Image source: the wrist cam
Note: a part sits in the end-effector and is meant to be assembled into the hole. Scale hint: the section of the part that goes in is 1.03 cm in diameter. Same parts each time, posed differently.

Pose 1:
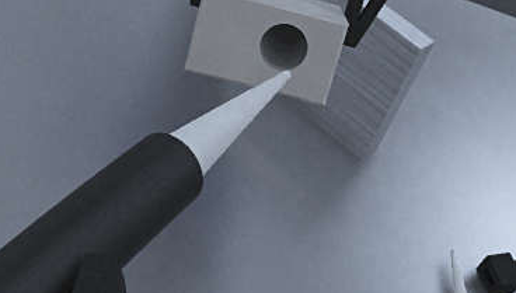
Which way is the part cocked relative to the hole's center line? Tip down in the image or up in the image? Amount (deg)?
up, 10°
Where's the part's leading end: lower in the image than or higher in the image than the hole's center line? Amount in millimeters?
lower, 5.4 mm
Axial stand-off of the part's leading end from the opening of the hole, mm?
Can't tell exactly from nearly end-on: roughly 0 to 15 mm. A look from the side would settle it.

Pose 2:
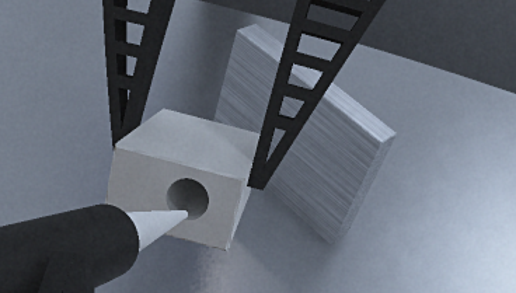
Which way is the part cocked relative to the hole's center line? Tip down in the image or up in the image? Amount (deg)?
down, 12°
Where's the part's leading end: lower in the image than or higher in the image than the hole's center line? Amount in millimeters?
lower, 2.6 mm
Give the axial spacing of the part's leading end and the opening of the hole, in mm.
4.0 mm

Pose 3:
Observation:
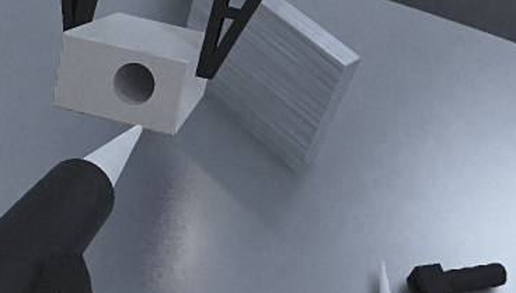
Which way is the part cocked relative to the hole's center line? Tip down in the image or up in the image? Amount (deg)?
0°
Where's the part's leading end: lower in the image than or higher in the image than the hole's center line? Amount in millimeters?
lower, 9.6 mm
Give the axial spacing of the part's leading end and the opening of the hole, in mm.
8.7 mm

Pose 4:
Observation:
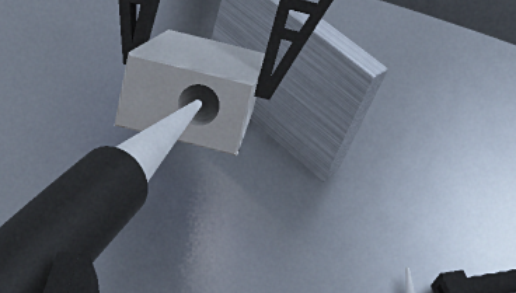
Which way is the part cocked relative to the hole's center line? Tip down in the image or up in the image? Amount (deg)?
up, 4°
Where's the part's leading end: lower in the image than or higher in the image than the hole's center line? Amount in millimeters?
higher, 3.6 mm
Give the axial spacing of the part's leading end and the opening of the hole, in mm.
14.6 mm
